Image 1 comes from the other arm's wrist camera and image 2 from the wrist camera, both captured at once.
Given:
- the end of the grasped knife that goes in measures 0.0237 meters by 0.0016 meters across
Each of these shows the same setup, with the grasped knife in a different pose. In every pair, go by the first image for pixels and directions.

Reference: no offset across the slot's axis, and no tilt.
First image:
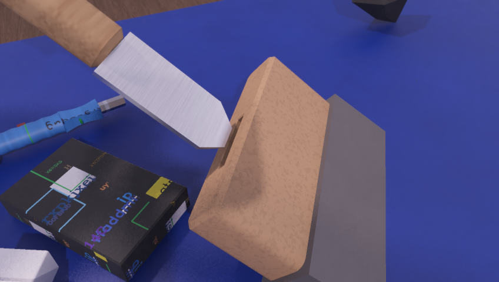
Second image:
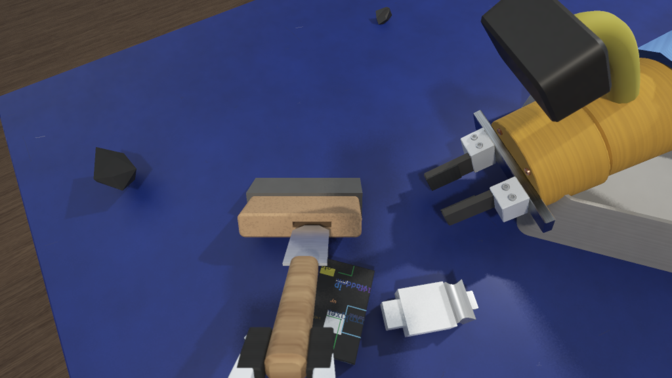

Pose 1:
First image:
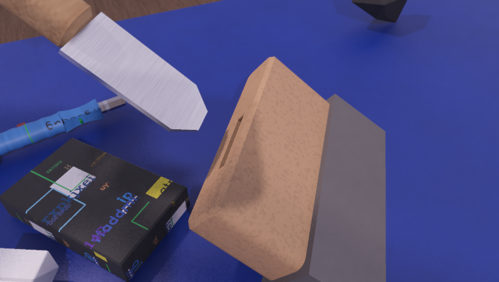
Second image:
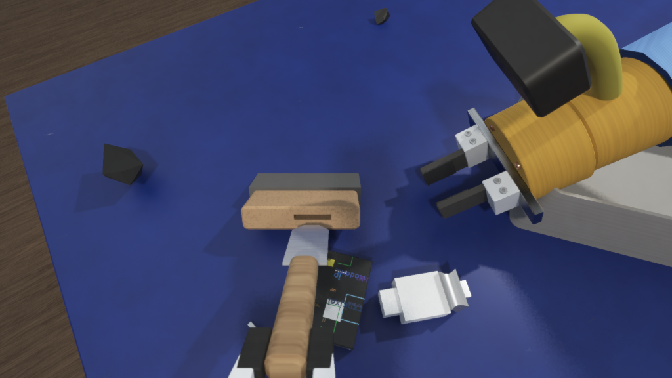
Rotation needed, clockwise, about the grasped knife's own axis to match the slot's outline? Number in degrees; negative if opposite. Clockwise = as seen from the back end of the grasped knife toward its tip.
0
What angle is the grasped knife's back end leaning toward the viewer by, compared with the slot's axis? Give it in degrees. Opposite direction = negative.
0
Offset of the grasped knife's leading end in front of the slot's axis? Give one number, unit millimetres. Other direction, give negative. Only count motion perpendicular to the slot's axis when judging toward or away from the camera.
-0.1
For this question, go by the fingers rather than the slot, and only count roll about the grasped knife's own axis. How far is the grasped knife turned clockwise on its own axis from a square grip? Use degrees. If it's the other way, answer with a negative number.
0
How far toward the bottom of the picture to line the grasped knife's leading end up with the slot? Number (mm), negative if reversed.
-0.6
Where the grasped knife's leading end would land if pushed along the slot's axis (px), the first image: (230, 141)
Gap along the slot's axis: 12.0 mm

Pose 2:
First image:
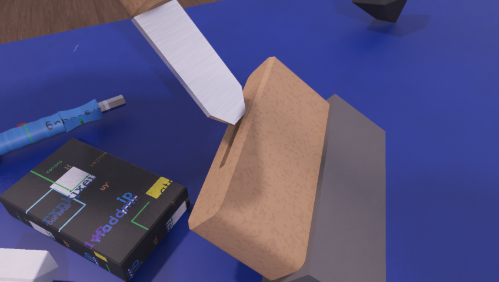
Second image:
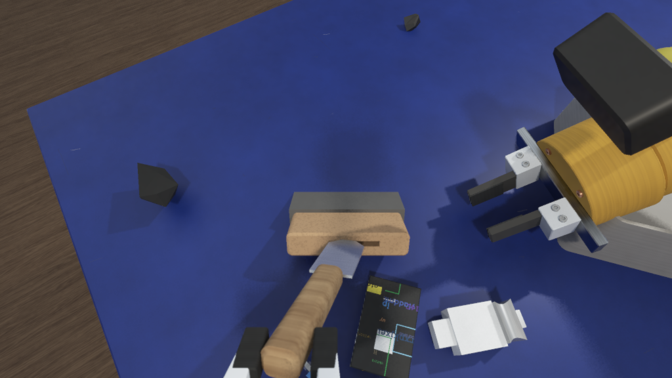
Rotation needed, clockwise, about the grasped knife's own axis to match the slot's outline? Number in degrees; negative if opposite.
0
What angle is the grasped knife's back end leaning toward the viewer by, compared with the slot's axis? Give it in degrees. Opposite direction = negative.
-6
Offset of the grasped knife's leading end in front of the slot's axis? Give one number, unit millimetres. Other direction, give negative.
-3.5
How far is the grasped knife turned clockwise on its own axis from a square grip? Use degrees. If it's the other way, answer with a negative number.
+1
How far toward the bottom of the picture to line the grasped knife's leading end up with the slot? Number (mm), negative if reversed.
+7.8
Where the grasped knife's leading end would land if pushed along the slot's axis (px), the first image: (242, 121)
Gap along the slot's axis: 1.4 mm
